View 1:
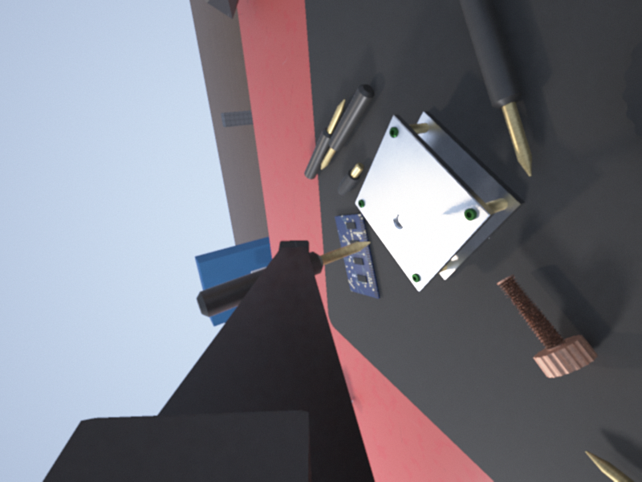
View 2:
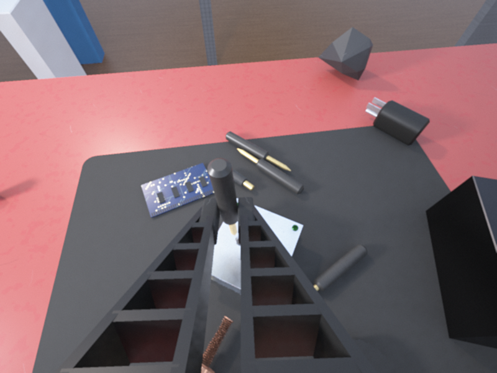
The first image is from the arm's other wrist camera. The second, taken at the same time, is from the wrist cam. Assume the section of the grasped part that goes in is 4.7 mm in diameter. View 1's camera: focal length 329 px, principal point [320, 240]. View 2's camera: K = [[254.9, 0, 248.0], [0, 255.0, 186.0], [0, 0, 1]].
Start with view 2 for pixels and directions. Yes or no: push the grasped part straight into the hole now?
No. Tilt the grasped part's tail end 2 deg right, pivoting on its tip. Move the grasped part 4.0 mm right and 4.0 mm to the far side. Then push it straight in.
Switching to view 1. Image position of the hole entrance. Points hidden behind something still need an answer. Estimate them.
[398, 221]
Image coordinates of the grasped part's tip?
[369, 242]
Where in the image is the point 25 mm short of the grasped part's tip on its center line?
[326, 258]
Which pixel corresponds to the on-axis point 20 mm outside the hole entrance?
[367, 231]
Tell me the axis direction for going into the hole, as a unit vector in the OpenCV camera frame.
[0.86, -0.25, 0.44]
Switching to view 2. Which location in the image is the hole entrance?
[240, 240]
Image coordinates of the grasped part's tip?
[234, 235]
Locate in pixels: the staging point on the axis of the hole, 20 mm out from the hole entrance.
[240, 230]
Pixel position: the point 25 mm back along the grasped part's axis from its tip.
[231, 220]
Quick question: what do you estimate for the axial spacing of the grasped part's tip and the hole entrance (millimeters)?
21.7
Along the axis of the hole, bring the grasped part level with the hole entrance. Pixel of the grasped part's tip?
[235, 245]
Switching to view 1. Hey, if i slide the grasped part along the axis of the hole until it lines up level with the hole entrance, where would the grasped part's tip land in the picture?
[403, 231]
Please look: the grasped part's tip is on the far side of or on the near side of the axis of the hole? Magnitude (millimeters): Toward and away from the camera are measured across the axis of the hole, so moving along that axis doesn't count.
1.4 mm to the near side
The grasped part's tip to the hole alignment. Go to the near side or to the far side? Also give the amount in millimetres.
1.4 mm to the far side
